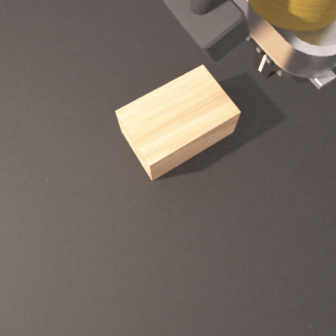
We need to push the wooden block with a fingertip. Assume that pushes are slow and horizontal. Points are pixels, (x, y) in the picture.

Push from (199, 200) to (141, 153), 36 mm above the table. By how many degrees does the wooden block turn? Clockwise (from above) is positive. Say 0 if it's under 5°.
23
